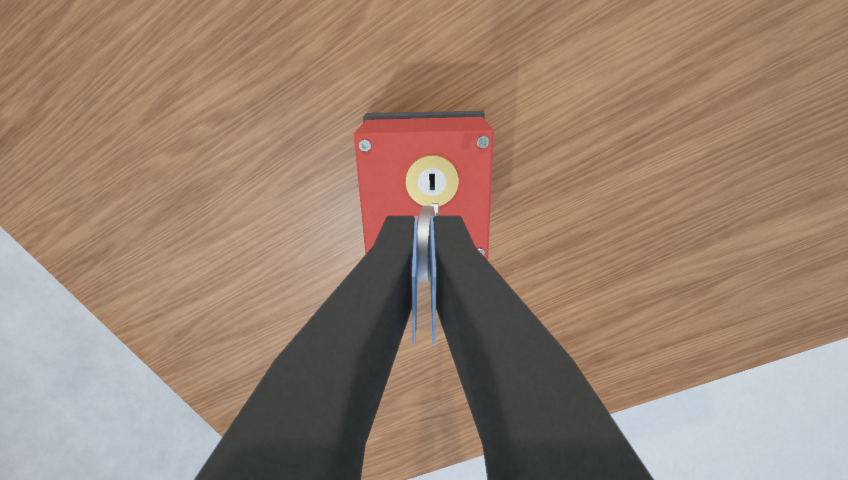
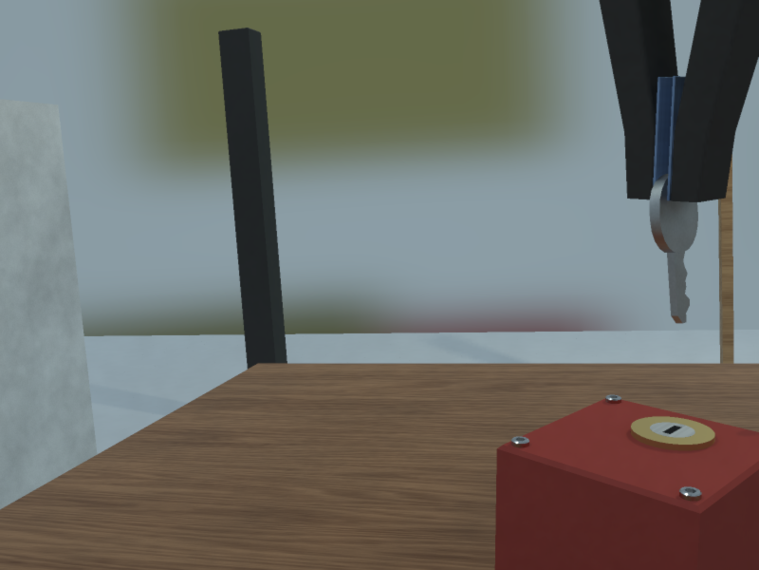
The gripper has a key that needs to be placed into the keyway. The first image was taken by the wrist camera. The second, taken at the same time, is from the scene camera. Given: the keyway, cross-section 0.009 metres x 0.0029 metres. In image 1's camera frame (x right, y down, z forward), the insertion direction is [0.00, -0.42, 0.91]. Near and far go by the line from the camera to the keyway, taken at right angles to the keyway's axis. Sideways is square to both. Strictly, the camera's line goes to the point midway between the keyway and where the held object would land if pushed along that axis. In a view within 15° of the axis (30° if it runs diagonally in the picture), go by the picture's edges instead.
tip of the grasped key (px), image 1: (436, 208)
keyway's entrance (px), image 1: (432, 182)
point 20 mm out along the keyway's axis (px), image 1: (432, 194)
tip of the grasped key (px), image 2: (681, 322)
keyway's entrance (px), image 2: (672, 429)
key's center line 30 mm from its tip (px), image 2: (675, 232)
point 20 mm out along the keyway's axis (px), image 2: (675, 373)
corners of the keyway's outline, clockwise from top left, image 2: (662, 432), (674, 425), (682, 427), (670, 434)
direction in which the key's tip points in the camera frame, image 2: [0.10, 0.99, 0.10]
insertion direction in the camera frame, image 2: [0.01, 0.98, 0.18]
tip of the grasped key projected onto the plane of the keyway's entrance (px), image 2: (675, 430)
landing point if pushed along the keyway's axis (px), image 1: (434, 182)
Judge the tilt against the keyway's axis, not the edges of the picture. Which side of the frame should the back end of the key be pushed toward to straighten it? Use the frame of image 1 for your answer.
Right
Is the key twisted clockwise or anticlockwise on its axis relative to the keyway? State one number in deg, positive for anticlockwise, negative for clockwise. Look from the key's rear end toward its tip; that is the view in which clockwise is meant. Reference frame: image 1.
-1.5
